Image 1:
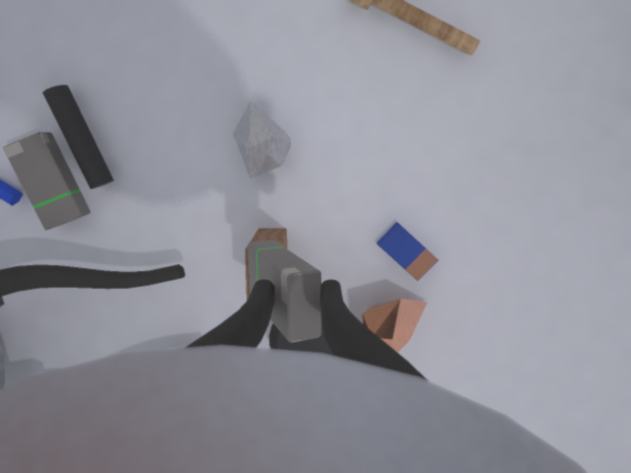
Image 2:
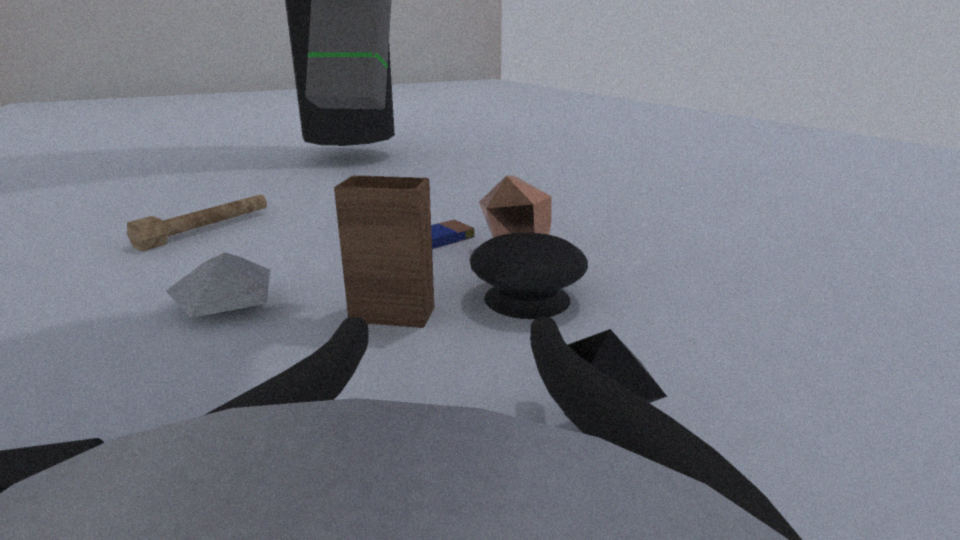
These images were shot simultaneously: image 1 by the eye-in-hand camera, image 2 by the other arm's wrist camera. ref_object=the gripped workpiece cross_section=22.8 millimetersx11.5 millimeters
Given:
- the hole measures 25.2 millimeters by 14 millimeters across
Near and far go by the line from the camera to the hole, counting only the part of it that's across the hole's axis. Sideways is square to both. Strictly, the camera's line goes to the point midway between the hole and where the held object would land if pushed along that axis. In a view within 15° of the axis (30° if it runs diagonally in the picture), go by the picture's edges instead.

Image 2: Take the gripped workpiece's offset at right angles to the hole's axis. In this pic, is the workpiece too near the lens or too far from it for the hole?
Too far

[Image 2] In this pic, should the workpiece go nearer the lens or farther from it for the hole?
Nearer

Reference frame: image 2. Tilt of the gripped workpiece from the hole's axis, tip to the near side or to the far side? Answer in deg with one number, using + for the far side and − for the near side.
-22
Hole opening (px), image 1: (263, 276)
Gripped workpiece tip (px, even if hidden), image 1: (261, 267)
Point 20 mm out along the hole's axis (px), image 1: (257, 290)
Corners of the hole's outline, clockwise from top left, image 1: (247, 250), (277, 250), (278, 302), (249, 302)
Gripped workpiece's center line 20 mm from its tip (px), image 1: (277, 282)
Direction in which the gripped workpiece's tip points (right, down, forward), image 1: [-0.39, -0.20, 0.90]
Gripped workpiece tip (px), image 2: (345, 104)
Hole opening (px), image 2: (382, 182)
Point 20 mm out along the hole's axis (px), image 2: (378, 119)
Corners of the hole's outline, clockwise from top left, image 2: (337, 186), (353, 175), (425, 178), (414, 189)
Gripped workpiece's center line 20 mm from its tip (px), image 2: (349, 41)
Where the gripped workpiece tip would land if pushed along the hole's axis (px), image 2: (352, 179)
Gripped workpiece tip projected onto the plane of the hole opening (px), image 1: (268, 253)
